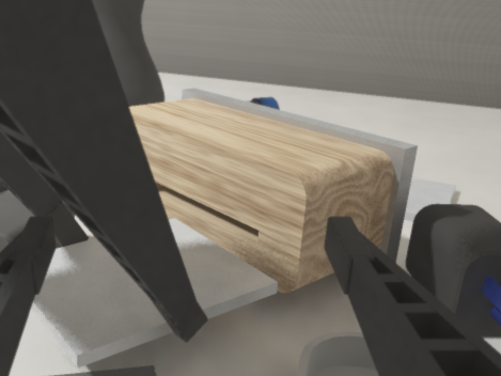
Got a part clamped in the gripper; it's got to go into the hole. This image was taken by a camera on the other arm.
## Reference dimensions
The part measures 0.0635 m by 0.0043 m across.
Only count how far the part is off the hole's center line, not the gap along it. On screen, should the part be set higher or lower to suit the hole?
higher
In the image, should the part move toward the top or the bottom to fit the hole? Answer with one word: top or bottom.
top
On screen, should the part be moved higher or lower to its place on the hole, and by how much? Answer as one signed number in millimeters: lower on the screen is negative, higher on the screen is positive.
+18.1 mm
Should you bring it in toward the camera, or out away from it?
Out away from it
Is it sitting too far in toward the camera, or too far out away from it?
Too far in toward the camera
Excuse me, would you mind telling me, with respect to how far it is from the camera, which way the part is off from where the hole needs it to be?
Too near the camera
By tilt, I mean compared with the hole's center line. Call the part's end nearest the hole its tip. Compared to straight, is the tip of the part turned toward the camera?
Yes
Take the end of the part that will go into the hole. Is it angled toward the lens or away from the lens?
Toward the lens
